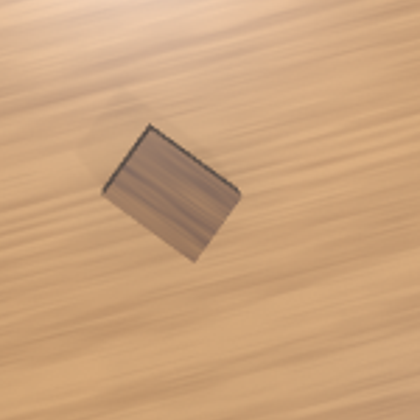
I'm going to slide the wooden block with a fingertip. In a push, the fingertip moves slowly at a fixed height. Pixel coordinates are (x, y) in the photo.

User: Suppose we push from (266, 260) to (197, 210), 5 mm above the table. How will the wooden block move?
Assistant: It slides along with almost no turn.
